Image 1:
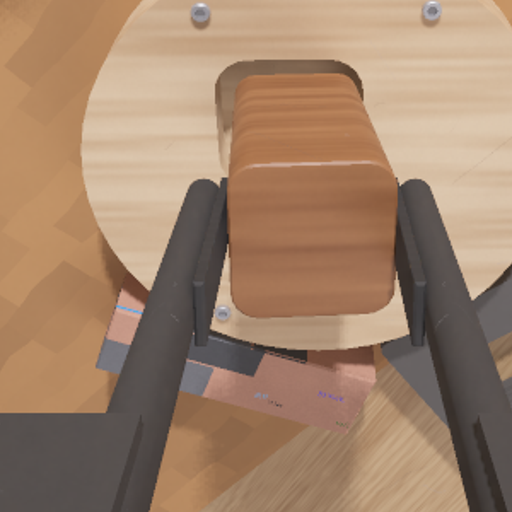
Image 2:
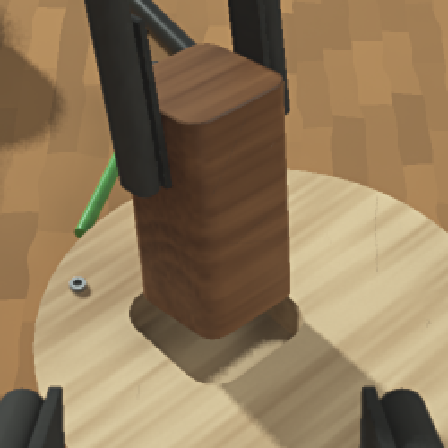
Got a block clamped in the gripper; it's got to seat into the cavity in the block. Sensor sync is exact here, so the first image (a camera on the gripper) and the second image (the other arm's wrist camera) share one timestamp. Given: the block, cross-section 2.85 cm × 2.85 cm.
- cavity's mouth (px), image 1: (289, 125)
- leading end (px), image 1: (296, 132)
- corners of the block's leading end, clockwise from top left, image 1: (233, 75), (357, 72), (356, 186), (237, 190)
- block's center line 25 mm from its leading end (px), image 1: (302, 170)
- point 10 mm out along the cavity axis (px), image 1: (288, 147)
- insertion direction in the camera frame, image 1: [0.00, -0.46, 0.89]
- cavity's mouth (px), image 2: (215, 314)
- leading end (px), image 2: (217, 292)
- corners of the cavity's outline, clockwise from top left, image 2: (115, 310), (219, 241), (316, 319), (211, 396)
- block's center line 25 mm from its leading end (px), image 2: (210, 208)
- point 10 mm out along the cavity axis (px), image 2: (216, 288)
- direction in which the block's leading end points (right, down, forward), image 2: [0.06, 0.80, 0.60]
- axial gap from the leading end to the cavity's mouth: 5.9 mm
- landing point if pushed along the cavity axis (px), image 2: (216, 307)
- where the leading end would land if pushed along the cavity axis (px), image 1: (296, 120)
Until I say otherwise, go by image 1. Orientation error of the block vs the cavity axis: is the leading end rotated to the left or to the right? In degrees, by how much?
3° left
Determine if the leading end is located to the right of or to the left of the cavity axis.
right
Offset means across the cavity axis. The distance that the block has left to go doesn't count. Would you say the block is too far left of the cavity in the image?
No
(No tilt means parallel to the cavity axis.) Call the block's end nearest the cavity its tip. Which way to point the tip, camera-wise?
Toward the camera.
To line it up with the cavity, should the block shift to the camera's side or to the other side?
the other side
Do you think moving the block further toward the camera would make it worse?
Yes
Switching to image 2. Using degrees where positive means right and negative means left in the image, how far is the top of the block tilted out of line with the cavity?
-5°
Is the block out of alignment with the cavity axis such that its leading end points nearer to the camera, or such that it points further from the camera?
nearer
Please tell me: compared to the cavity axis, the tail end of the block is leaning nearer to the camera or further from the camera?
further
